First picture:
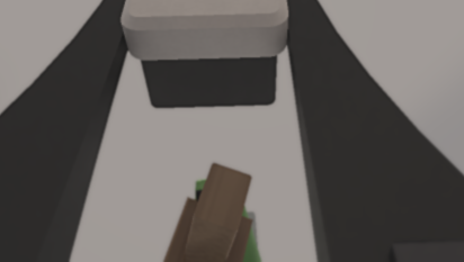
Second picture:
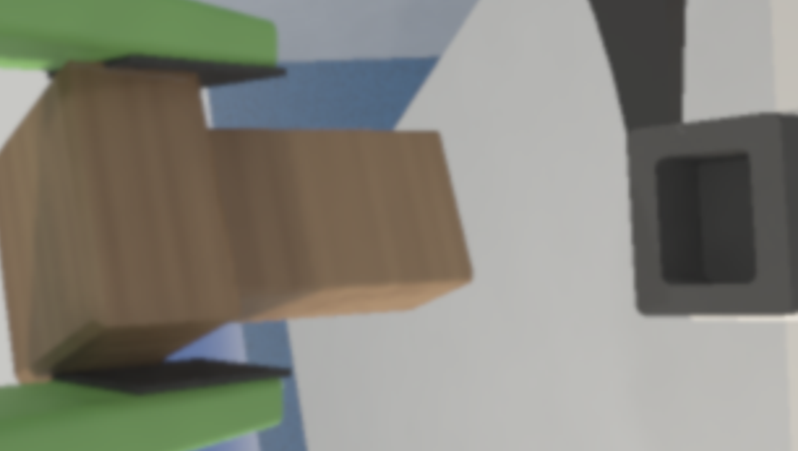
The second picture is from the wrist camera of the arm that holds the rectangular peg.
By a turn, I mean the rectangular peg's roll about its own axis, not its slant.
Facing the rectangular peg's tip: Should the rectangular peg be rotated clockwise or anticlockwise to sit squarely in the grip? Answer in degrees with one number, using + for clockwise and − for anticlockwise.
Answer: -18
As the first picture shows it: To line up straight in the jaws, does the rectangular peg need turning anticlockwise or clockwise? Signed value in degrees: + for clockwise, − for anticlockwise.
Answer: -18
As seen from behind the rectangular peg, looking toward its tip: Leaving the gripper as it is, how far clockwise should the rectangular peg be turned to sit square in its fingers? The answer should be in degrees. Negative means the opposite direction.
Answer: +18
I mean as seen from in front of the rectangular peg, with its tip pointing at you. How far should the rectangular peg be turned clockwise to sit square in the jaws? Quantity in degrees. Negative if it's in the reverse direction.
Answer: -18
